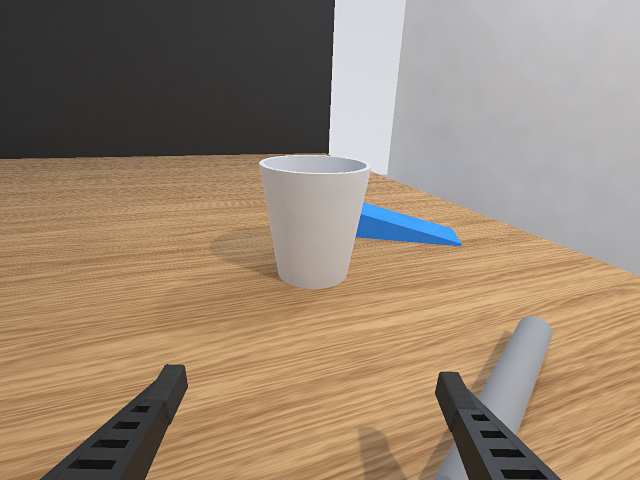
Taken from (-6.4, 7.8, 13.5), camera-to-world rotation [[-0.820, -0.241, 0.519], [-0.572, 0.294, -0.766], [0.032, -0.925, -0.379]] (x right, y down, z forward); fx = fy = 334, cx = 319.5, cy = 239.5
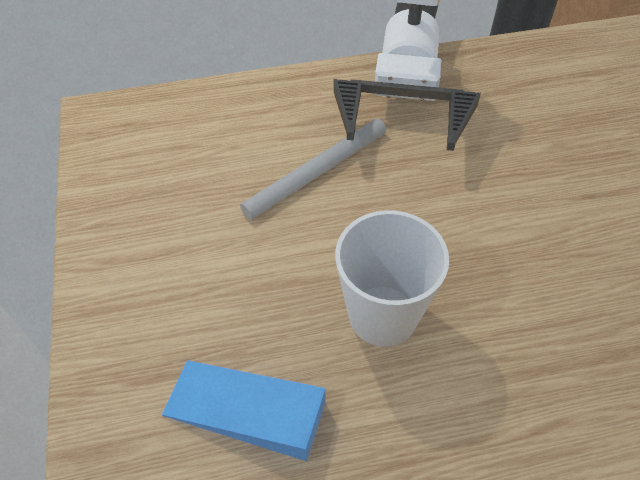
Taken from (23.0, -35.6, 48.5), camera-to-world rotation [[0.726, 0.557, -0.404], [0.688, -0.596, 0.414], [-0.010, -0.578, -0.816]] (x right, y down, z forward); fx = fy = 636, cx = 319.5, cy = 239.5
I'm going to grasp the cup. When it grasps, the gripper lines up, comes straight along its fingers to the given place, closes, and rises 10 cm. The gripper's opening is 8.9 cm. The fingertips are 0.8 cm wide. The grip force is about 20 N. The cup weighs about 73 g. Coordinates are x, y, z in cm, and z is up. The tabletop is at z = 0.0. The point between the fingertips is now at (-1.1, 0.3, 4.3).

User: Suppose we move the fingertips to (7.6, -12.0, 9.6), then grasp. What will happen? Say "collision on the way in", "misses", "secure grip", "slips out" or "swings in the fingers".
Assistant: secure grip

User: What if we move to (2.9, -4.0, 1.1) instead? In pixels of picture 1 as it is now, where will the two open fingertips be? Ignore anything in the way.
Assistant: (218, 340) and (378, 344)

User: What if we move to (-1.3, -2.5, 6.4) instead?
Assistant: (245, 294) and (470, 300)
